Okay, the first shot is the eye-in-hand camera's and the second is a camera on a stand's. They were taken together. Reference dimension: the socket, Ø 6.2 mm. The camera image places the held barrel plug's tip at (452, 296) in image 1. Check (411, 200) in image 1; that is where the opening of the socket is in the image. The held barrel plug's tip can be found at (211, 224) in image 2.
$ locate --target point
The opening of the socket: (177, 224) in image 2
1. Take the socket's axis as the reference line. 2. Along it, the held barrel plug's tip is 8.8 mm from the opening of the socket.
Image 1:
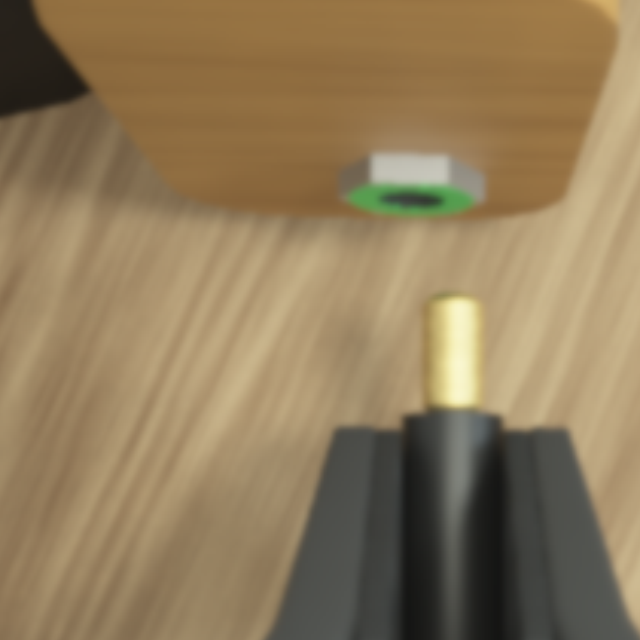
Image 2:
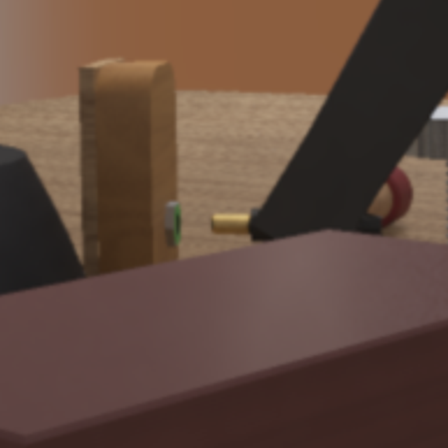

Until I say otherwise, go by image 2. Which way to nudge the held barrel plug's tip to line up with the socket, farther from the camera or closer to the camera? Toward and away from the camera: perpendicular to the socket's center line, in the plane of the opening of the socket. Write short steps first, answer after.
Image 2: tip at (211, 224), socket at (177, 224)
Image 1: tip at (452, 296), socket at (411, 200)
Let g be the gap along the axis, d the offset away from image 2's camera, and s the offset downward in image 2
s ≈ -0.2 mm
In image 2 it looks 9.3 mm out along the axis: 0.98 g + 0.18 d = 9.3
In image 1 it looks 3.7 mm across the axis (right is positive): 0.99 d - 0.13 s = 3.7
Solving: g = 8.8 mm, d = 3.7 mm
So: closer
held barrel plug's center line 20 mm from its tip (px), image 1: (452, 514)
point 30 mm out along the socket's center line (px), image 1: (411, 528)
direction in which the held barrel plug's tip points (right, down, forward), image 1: [-0.01, -1.00, 0.05]
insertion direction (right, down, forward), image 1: [-0.01, -1.00, 0.05]
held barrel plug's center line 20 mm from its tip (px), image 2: (285, 225)
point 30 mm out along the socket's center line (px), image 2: (288, 226)
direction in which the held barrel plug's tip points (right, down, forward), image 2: [-0.96, 0.01, 0.28]
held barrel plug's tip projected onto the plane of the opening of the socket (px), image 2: (180, 223)
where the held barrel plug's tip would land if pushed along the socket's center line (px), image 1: (452, 202)

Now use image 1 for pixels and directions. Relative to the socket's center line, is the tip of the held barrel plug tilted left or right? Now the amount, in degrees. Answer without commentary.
0°
